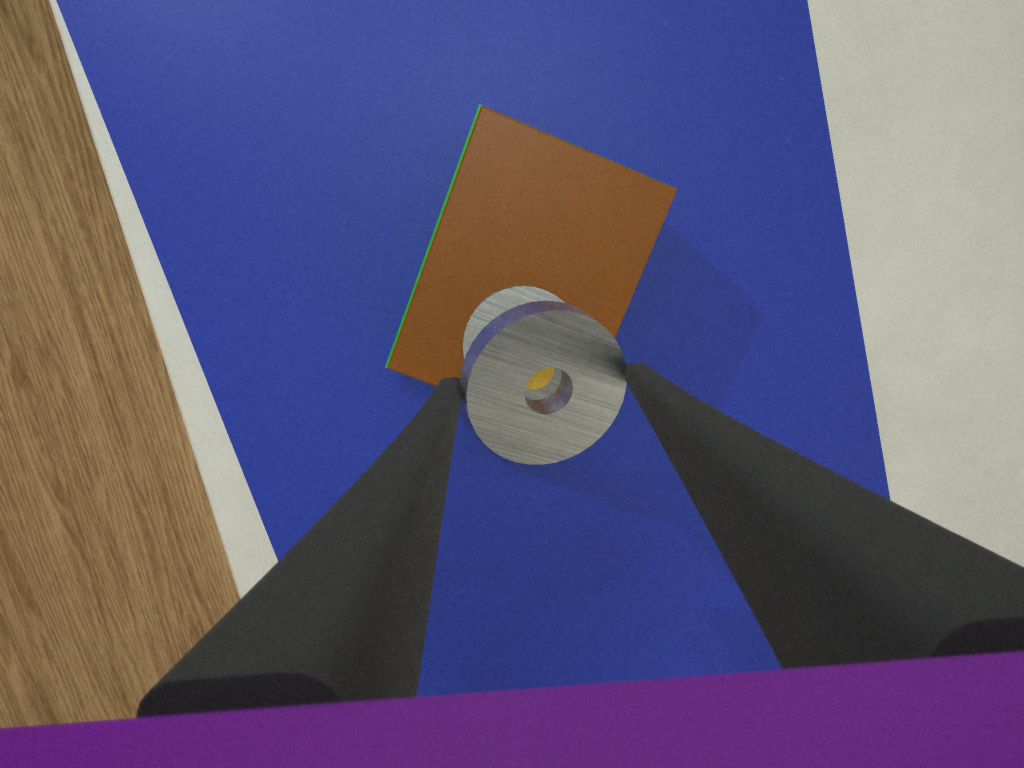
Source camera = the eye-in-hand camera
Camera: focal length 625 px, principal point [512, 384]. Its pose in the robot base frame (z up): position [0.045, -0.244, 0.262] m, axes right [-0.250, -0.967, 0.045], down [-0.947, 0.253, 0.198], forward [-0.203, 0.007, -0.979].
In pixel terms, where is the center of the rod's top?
[532, 368]
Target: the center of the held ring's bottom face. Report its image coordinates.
[538, 377]
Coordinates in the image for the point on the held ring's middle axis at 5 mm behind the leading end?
[544, 385]
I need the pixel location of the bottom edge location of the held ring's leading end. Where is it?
[533, 448]
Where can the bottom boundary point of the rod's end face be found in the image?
[532, 389]
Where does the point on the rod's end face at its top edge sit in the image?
[532, 346]
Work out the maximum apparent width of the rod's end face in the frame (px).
44 px
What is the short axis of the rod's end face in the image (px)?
42 px
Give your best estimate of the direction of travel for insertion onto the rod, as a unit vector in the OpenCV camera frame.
[-0.04, -0.20, 0.98]
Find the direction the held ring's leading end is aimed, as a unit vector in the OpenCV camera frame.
[-0.25, -0.38, 0.89]
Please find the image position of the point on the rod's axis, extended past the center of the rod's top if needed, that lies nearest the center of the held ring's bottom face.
[536, 376]
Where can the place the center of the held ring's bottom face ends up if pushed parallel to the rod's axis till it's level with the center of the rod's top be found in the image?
[534, 369]
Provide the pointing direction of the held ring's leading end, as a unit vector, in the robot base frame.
[0.24, 0.15, -0.96]
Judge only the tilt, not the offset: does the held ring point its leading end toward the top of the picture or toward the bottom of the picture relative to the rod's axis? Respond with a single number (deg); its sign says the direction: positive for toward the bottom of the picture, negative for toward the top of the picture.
-11
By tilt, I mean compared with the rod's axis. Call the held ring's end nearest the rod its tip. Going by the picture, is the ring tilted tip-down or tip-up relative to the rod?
tip-up
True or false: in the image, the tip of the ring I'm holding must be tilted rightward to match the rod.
True
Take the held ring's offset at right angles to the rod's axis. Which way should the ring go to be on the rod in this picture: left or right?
left
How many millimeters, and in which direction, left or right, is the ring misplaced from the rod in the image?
1 mm, right
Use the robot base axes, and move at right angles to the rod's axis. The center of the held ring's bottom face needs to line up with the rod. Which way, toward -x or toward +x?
+x
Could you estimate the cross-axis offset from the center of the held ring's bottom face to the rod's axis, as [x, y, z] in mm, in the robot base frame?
[0.7, 0.5, 0.0]
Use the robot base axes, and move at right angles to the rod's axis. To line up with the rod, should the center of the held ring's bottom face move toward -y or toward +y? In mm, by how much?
0 mm
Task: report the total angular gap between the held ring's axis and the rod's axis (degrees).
17 degrees
